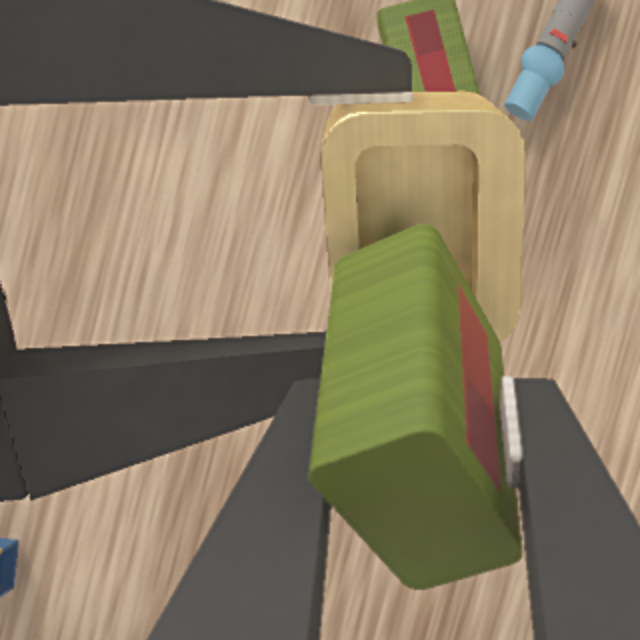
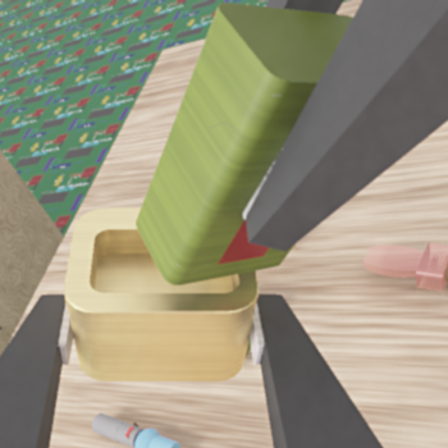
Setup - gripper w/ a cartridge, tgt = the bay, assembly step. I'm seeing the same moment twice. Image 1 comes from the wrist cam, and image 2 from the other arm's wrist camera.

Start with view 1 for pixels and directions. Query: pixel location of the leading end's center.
(421, 310)
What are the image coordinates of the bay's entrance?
(418, 243)
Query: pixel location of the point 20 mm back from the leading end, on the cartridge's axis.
(421, 390)
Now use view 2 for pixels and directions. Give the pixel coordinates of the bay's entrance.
(163, 259)
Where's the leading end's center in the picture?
(210, 242)
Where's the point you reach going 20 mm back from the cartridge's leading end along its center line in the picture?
(250, 171)
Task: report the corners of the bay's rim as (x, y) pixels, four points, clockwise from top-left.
(95, 229), (232, 229), (240, 293), (87, 293)
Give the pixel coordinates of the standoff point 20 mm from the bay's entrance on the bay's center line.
(164, 185)
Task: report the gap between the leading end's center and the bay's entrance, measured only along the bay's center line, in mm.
5
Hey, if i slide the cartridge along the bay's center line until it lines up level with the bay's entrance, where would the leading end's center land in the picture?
(209, 259)
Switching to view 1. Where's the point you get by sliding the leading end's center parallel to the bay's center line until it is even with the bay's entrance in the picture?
(419, 299)
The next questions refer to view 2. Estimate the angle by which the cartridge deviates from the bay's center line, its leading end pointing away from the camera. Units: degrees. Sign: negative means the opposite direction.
3
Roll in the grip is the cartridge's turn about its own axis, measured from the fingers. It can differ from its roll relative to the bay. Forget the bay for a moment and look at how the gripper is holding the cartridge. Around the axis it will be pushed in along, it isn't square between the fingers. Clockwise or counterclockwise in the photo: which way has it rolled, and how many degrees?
counterclockwise, 26 degrees
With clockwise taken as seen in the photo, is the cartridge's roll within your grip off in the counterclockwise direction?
Yes
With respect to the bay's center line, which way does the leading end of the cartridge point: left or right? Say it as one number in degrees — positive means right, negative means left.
-18
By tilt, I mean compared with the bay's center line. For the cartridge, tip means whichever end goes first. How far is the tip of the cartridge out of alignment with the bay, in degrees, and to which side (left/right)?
18 degrees, left
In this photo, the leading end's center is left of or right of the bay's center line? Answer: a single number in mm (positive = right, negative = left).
10
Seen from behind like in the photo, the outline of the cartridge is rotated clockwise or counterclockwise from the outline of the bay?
counterclockwise
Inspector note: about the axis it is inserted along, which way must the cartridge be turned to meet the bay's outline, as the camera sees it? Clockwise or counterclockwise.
clockwise
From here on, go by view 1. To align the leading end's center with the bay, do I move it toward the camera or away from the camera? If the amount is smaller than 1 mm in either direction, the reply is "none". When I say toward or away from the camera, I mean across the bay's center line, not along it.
toward
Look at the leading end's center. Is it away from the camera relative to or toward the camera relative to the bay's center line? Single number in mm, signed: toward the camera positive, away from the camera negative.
-10
